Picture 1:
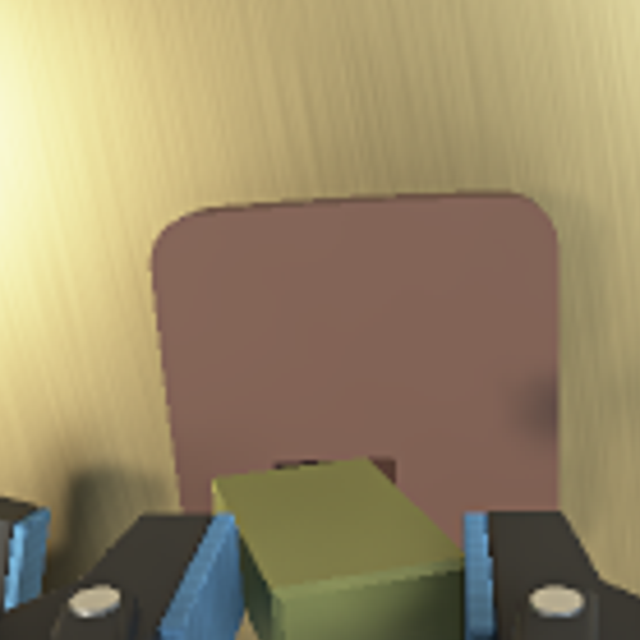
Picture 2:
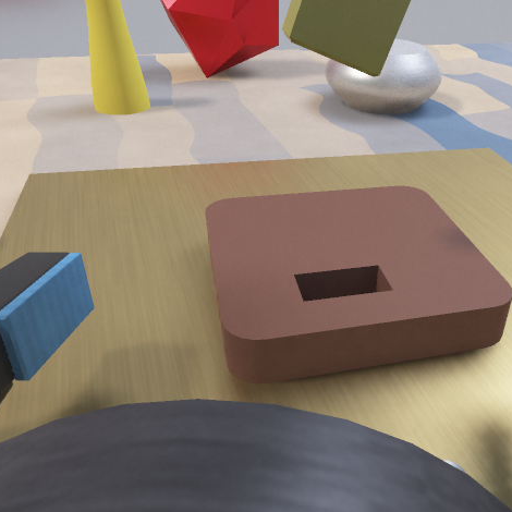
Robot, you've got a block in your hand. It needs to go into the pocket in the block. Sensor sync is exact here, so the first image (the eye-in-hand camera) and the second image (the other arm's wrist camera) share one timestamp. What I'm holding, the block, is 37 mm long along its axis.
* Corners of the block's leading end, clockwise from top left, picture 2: (285, 34), (362, 68), (373, 77), (291, 42)
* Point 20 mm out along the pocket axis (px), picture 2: (346, 207)
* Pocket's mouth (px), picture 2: (343, 282)
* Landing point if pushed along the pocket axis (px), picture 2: (325, 247)
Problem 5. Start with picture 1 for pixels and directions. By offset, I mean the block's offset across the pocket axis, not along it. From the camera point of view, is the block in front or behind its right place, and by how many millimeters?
In front, 15.9 mm
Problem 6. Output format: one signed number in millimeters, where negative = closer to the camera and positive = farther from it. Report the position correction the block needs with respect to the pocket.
15.9
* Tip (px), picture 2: (329, 56)
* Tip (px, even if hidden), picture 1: (290, 502)
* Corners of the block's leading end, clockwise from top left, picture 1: (217, 481), (358, 462), (360, 522), (223, 543)
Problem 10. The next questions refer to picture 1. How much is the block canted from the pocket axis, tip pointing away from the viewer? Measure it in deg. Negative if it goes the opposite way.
8.4
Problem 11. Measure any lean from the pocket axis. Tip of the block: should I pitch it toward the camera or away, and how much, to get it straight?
Toward, 8.4°
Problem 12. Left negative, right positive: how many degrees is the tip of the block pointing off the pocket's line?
-19.6°
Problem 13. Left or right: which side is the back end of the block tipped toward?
Right
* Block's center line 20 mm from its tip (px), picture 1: (331, 559)
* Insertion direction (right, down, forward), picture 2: [-0.05, 0.82, 0.57]
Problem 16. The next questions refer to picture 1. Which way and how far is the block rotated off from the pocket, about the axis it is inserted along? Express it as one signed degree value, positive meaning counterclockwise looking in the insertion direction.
-2.0°
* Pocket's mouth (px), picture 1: (336, 489)
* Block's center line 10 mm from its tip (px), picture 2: (347, 8)
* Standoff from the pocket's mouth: 0.0479 m
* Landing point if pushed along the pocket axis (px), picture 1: (327, 400)
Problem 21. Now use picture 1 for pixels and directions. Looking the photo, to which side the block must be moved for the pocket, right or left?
Right
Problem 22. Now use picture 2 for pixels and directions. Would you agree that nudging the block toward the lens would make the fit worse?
No
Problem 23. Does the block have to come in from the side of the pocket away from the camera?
Yes
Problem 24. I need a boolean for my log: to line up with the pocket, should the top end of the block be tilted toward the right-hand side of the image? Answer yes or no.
no
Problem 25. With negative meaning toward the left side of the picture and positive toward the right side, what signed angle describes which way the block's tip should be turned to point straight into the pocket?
+20.3°
